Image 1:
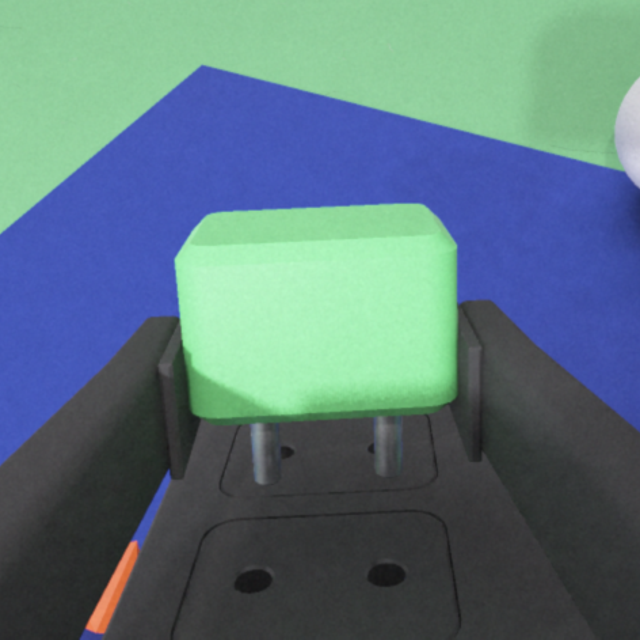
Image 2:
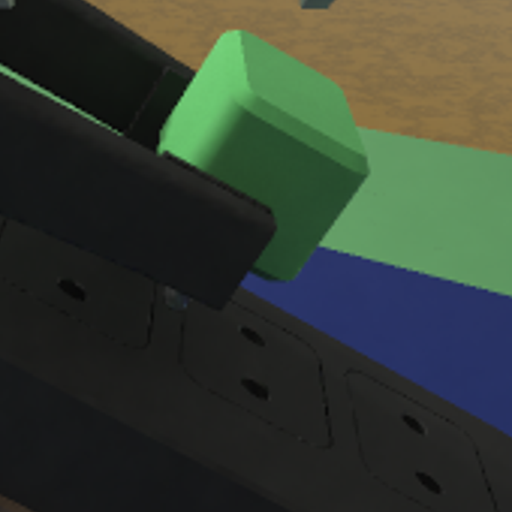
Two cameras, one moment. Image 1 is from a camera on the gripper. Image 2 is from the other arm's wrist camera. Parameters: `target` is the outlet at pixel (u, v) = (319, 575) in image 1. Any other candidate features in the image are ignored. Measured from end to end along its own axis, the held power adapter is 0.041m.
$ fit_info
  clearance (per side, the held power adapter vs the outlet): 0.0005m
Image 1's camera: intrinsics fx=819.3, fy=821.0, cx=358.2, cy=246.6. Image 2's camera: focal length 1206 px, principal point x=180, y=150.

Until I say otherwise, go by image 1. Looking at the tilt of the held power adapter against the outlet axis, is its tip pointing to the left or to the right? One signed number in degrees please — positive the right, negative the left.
-1.5

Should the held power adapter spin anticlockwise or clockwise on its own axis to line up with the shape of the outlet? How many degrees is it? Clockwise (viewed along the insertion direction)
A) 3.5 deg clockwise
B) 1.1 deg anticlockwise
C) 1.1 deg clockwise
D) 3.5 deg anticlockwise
A

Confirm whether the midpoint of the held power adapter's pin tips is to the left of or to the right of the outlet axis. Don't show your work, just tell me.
Right

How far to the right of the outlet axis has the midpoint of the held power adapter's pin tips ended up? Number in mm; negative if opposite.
2.6

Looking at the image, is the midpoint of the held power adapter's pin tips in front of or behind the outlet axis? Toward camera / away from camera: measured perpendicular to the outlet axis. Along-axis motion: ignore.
Behind

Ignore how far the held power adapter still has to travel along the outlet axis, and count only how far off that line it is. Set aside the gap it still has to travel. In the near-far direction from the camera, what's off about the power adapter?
It's too far from the camera.

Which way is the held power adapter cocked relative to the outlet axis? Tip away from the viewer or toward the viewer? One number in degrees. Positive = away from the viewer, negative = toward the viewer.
-0.4

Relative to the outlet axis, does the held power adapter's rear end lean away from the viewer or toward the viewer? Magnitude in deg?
Away, 0.4 deg

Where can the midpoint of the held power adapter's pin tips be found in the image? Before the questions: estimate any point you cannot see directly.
x=329, y=476

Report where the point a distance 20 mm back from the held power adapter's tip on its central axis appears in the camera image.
x=323, y=357

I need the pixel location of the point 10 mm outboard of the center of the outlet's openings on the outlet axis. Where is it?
x=314, y=513

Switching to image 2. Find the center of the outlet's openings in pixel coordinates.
x=79, y=264

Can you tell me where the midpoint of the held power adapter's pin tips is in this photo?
x=171, y=277

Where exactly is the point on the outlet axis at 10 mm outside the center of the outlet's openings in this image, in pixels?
x=107, y=220

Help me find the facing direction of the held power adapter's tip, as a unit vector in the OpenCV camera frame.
[-0.51, 0.79, 0.33]

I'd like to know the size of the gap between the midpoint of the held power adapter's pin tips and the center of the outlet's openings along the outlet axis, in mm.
6.9 mm

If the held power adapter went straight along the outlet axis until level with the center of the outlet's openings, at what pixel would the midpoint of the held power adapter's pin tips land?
x=152, y=307

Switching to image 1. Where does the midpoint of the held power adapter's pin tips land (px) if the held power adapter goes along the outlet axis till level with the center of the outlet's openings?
x=332, y=515
